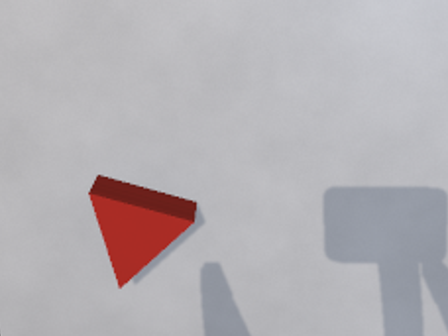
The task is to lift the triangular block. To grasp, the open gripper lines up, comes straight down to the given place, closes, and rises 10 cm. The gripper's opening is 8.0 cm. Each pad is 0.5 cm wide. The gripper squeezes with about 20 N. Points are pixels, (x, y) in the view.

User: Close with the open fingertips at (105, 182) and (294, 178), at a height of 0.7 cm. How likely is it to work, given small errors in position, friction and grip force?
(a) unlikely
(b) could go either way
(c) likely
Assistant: a
